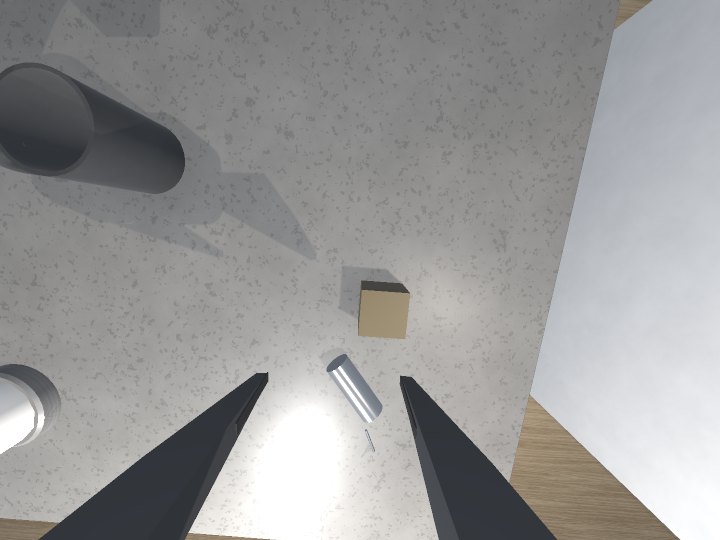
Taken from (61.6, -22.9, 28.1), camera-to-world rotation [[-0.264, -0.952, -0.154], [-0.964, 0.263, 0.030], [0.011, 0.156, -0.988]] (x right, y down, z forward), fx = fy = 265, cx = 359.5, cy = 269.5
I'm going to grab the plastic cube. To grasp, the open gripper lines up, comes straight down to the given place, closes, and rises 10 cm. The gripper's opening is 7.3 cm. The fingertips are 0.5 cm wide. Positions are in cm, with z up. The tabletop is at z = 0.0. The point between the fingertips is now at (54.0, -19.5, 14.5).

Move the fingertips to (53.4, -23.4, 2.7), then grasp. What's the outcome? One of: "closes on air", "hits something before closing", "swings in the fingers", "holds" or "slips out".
holds

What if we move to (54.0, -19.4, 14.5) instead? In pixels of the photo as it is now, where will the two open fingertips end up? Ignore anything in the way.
(266, 377) and (397, 380)

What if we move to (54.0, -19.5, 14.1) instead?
(270, 372) and (398, 375)

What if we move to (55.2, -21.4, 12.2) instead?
(303, 331) and (418, 334)

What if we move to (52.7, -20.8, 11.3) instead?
(307, 362) and (415, 365)

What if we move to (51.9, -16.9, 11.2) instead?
(256, 386) and (361, 389)

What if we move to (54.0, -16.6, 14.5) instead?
(217, 389) and (348, 392)

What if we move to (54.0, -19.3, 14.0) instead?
(267, 373) and (394, 376)

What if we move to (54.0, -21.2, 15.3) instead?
(293, 377) and (432, 380)
